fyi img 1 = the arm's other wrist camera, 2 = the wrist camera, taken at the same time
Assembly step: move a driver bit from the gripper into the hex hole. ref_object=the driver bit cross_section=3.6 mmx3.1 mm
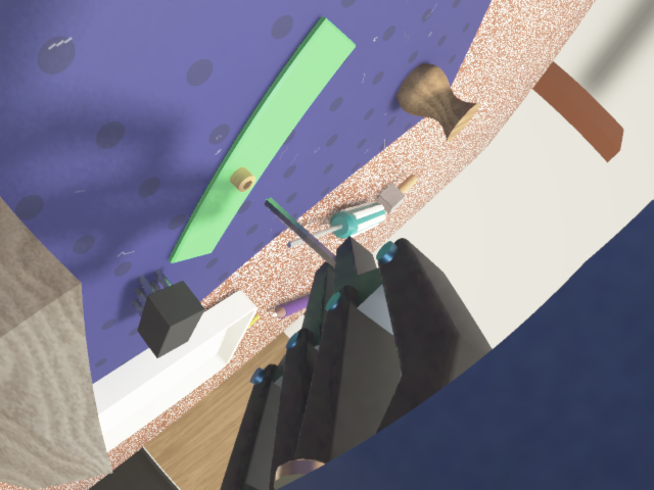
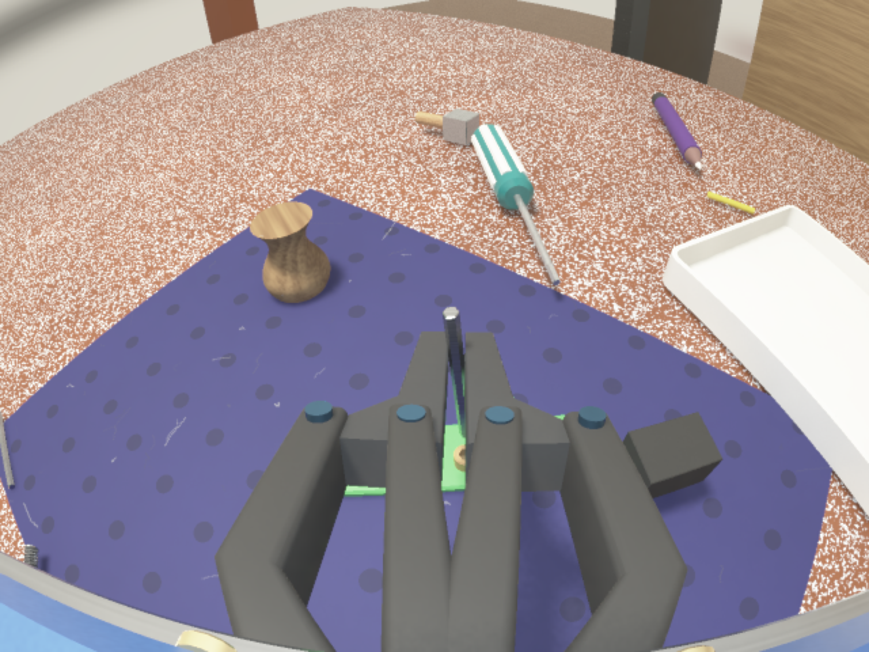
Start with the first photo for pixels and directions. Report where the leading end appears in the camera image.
(267, 201)

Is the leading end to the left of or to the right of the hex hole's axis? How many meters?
right, 0.0009 m

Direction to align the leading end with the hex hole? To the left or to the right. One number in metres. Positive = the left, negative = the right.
+0.0009

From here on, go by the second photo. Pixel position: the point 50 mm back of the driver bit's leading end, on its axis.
(450, 312)

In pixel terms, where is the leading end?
(465, 433)

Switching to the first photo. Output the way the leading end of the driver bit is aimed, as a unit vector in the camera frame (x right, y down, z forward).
[-0.72, -0.65, 0.23]

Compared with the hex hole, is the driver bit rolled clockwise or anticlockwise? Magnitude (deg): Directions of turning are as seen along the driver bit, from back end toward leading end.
Hard to tell from this view: probably between 20 degrees clockwise and 10 degrees anticlockwise. I'd look again from closer, or from another side.

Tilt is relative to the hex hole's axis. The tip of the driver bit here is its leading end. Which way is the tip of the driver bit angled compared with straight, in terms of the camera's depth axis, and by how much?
Away from the camera, 2°

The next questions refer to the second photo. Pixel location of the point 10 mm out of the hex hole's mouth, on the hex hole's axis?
(465, 437)

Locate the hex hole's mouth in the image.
(465, 454)

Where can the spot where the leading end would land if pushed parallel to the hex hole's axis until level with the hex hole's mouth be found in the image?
(465, 447)

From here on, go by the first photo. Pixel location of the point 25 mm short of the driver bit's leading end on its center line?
(321, 250)

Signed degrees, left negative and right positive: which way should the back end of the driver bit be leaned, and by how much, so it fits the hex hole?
-3°

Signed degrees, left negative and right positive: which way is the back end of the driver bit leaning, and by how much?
+3°

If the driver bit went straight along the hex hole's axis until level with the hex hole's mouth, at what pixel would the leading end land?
(251, 184)

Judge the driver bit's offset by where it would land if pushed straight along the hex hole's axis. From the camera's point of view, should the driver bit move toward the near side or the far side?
Toward the near side.

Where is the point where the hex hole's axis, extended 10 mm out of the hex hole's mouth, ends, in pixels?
(266, 204)

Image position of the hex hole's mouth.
(247, 184)

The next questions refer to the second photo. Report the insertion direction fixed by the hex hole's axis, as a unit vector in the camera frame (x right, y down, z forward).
[0.04, 0.68, 0.73]
